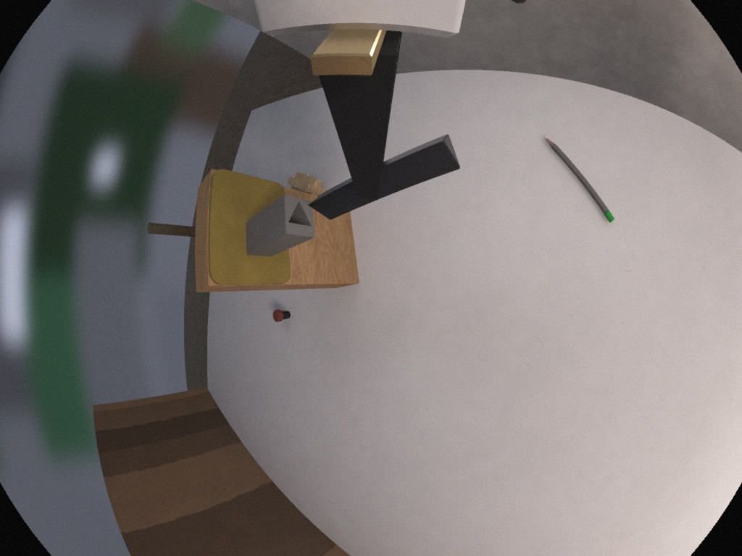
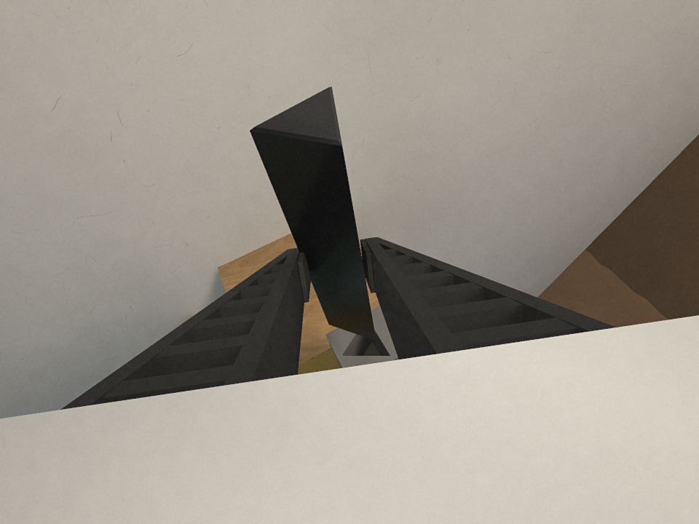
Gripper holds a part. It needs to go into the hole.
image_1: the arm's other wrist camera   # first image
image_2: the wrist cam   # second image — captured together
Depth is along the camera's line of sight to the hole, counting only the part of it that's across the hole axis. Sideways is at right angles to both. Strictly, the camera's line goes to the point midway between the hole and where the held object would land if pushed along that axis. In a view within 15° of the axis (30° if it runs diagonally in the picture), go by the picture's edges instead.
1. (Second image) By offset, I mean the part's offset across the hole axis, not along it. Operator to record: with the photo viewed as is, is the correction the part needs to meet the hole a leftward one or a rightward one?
Rightward

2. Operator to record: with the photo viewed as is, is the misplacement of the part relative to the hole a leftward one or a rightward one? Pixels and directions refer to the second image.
Leftward

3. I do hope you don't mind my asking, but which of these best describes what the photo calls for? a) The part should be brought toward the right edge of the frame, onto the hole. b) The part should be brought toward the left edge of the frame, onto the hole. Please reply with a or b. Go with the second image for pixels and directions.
a

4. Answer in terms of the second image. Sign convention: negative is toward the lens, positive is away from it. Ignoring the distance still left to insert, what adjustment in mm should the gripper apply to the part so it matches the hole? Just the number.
-1.6

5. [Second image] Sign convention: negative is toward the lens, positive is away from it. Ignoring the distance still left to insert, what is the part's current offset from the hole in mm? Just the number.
1.6

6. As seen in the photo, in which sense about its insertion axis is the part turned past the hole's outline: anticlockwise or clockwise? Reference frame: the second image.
clockwise

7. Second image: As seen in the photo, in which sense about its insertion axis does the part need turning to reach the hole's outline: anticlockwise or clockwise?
anticlockwise
